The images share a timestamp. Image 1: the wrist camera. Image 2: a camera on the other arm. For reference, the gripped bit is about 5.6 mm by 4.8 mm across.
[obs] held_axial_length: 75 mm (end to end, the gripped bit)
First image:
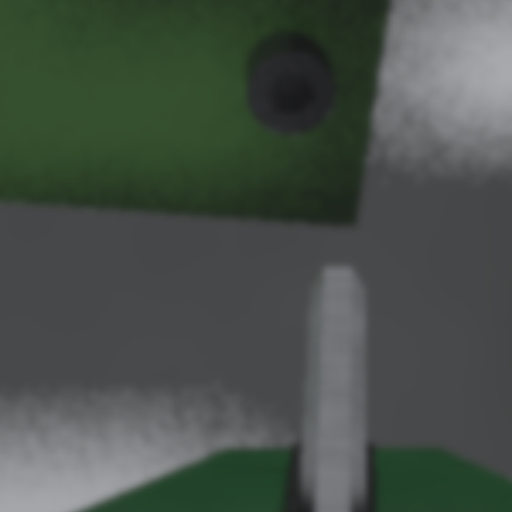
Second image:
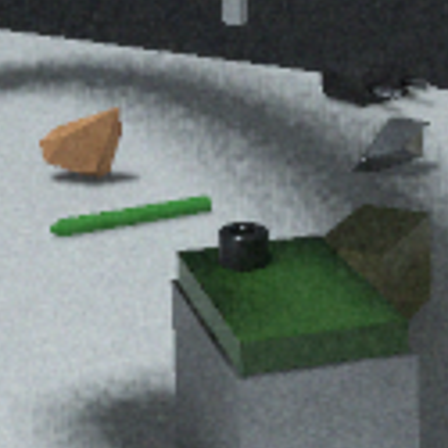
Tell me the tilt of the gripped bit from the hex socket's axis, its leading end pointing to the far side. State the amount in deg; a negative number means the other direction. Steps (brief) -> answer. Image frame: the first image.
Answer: Leading end at (337, 287)
30 mm back along its center line: (334, 455)
If it were straight, that would be at (370, 457)
The difference has a component of 7.1 px to the near side
At about 9.22 px/mm, that's 7.1 / 9.22 = 0.8 mm
Its rear end leans asin(0.8 / 30) = 2° that way, so its leading end points to the far side
Final answer: +2

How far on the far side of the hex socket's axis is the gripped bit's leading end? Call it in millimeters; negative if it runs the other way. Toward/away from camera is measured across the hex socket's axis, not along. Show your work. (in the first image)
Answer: The first image: leading end at (337, 287), hex socket at (291, 95)
The second image: leading end at (235, 22), hex socket at (243, 229)
Let g be the gap along the axis, d the offset away from the first image's camera, and s the offset to the right in the first image
s ≈ 1.1 mm
In the first image it looks 20.3 mm out along the axis: 0.41 g + 0.91 d - 0.01 s = 20.3
In the second image it looks 45.1 mm out along the axis: 0.94 g + 0.18 d + 0.28 s = 45.1
Solving: g = 47.5 mm, d = 0.9 mm
Final answer: +0.9

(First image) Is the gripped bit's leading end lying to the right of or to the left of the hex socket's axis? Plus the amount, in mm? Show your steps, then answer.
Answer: Leading end at (337, 287), hex socket at (291, 95)
Gap along the axis ≈ 47.4 mm
Pushed straight in, it lands at (301, 99)
Its miss has a component of 9.1 px right
Scale that way ≈ 7.93 px/mm
Offset = 9.1 / 7.93 = 1.1 mm
Final answer: 1.1 mm right

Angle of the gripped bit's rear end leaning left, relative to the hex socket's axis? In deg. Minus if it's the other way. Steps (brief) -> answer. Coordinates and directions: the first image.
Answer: Leading end at (337, 287)
30 mm back along its center line: (334, 455)
If it were straight, that would be at (370, 457)
The difference has a component of 34.9 px left
At about 11.32 px/mm, that's 34.9 / 11.32 = 3.1 mm
Its rear end leans asin(3.1 / 30) = 6° that way, so its leading end points right
Final answer: +6
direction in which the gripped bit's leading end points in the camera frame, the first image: [-0.03, -0.46, 0.89]
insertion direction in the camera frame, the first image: [-0.13, -0.46, 0.88]
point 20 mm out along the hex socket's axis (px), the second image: (239, 143)
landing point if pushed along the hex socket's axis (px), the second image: (242, 227)
